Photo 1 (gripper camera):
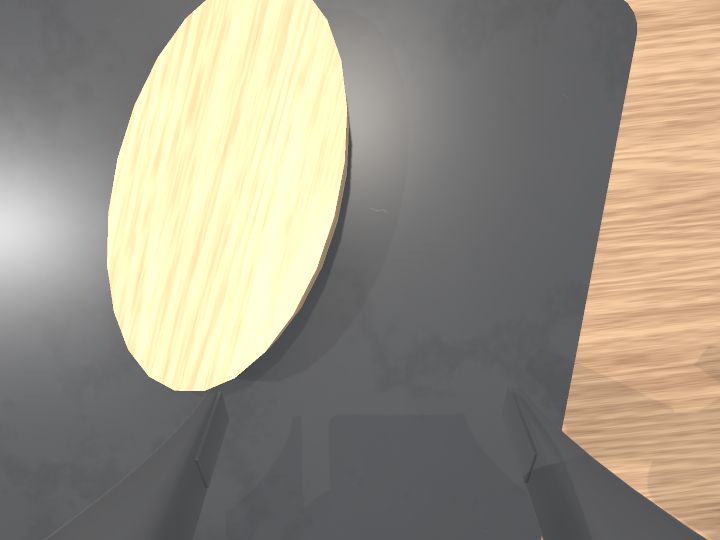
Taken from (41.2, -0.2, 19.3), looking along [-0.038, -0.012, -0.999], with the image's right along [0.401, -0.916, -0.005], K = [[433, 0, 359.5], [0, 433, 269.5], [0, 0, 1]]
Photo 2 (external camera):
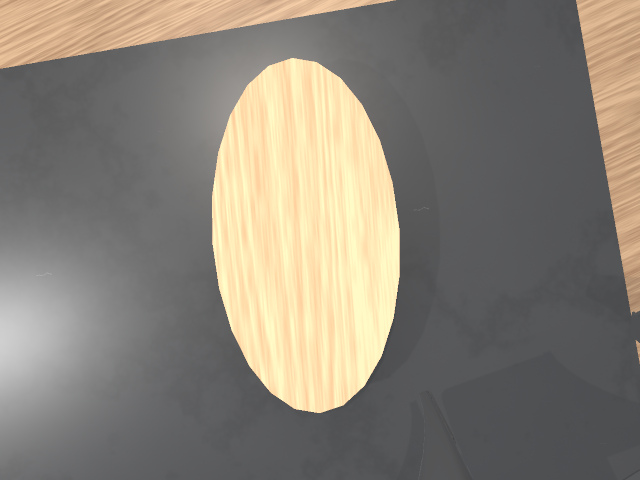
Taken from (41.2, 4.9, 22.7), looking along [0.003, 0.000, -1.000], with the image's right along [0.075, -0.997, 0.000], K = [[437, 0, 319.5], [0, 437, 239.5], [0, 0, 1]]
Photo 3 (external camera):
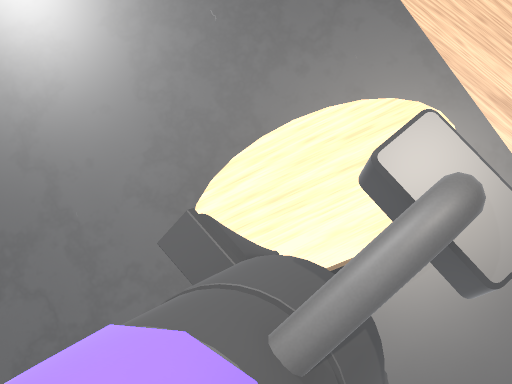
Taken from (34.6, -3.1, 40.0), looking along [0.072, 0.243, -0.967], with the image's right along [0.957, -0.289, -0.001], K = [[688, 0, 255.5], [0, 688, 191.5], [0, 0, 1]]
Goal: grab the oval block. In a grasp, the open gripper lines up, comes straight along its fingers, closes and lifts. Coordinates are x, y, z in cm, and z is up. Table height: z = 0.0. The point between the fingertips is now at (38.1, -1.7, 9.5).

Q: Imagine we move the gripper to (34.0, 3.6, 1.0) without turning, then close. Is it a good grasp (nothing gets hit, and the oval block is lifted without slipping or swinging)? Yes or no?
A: No

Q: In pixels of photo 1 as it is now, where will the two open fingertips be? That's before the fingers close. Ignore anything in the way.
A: (137, 373) and (286, 370)

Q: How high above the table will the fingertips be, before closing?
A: 1.0 cm
